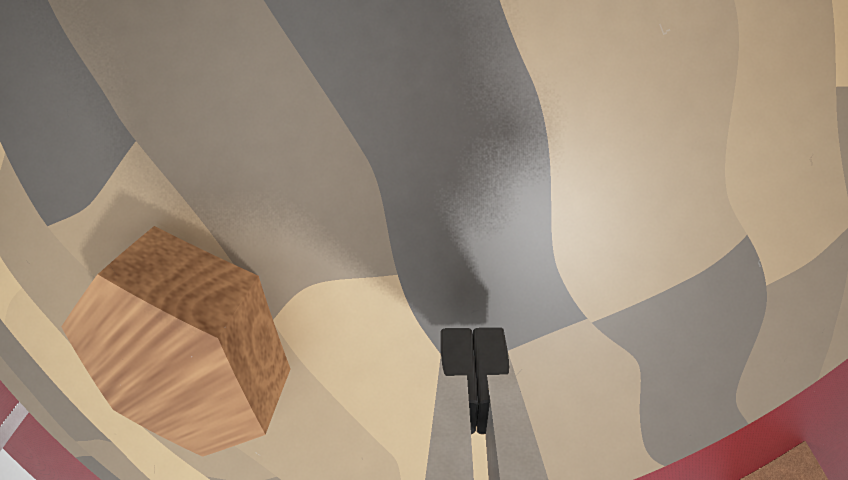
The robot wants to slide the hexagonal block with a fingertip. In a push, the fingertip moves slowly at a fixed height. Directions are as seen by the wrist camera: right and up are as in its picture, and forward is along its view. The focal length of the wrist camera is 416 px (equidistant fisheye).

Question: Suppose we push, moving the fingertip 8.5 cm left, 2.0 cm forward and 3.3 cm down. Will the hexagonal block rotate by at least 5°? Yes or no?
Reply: Yes
